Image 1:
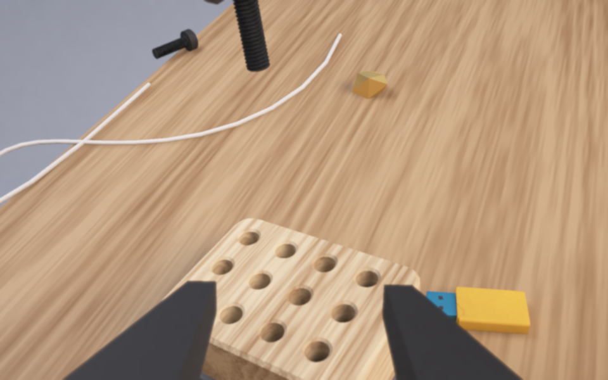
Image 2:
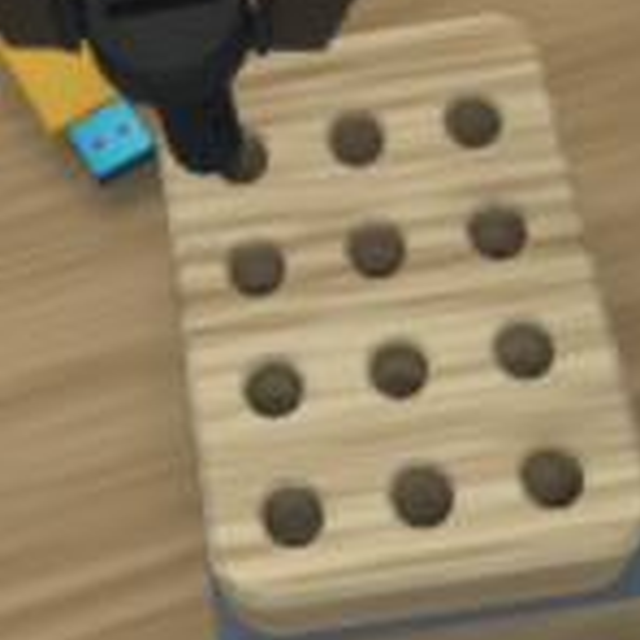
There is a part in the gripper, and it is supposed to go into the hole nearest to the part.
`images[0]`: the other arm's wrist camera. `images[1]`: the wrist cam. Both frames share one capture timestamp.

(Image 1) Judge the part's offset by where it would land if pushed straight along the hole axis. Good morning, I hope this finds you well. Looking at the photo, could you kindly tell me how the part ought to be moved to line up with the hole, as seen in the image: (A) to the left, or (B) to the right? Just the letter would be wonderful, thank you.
A
